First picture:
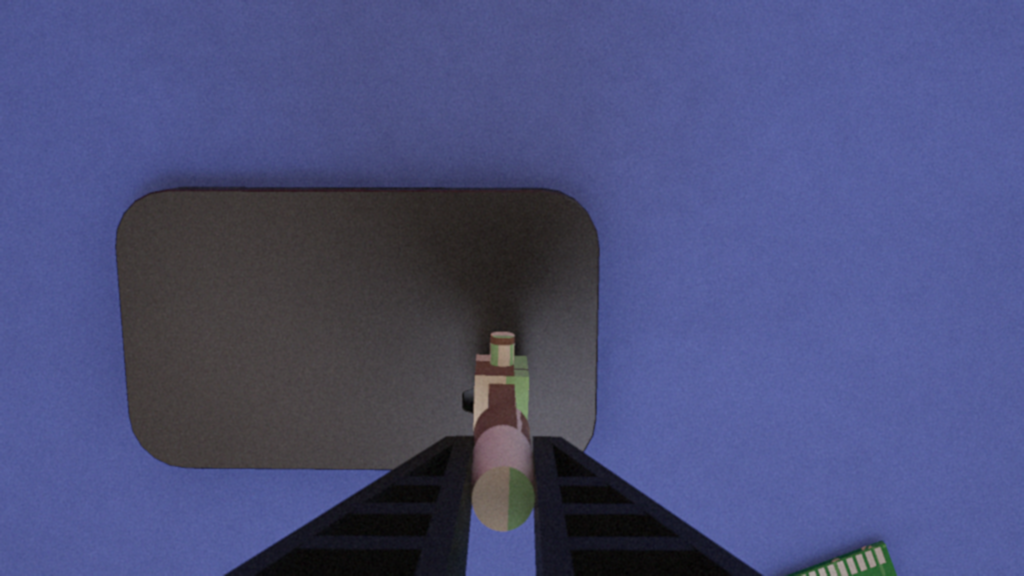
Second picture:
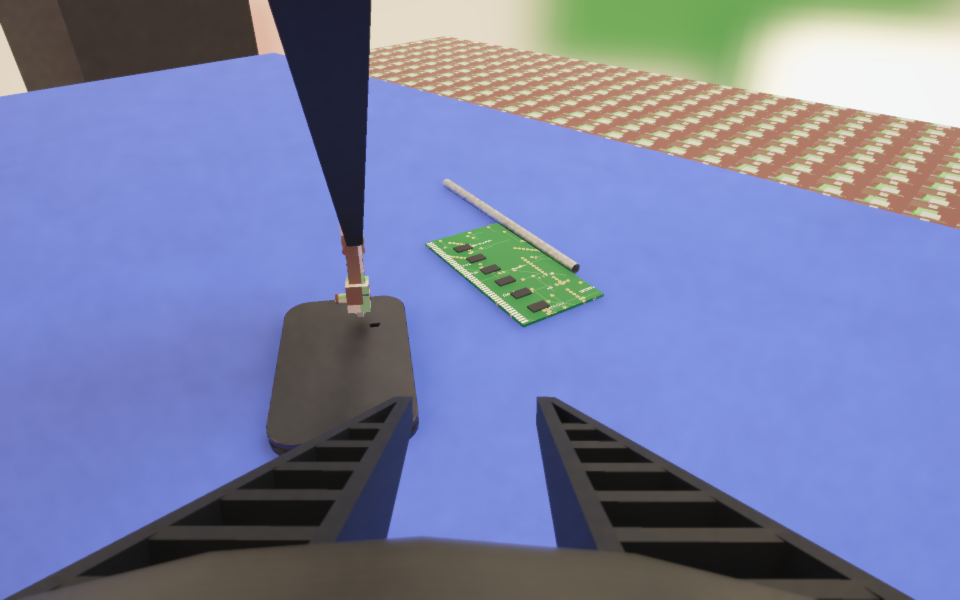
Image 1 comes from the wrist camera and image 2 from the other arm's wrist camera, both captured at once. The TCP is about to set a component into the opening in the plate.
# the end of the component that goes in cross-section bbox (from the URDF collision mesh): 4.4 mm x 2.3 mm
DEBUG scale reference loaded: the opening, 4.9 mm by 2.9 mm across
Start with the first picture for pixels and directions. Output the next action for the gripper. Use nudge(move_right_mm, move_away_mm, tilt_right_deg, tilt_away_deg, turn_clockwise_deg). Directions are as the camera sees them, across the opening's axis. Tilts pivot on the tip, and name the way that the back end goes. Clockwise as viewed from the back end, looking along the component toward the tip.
nudge(-4.8, 6.9, -2, 0, -2)
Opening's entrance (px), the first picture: (470, 401)
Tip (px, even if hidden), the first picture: (500, 373)
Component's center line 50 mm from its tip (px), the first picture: (502, 479)
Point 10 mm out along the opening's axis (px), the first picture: (466, 417)
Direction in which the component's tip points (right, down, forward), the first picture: [-0.02, -0.19, 0.98]
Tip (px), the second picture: (360, 315)
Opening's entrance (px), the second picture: (374, 325)
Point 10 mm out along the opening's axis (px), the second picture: (372, 306)
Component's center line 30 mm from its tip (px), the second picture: (354, 256)
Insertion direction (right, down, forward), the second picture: [-0.01, 0.84, 0.55]
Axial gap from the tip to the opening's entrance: 1.7 mm
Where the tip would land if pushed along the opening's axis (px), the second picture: (361, 318)
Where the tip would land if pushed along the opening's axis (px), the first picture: (500, 371)
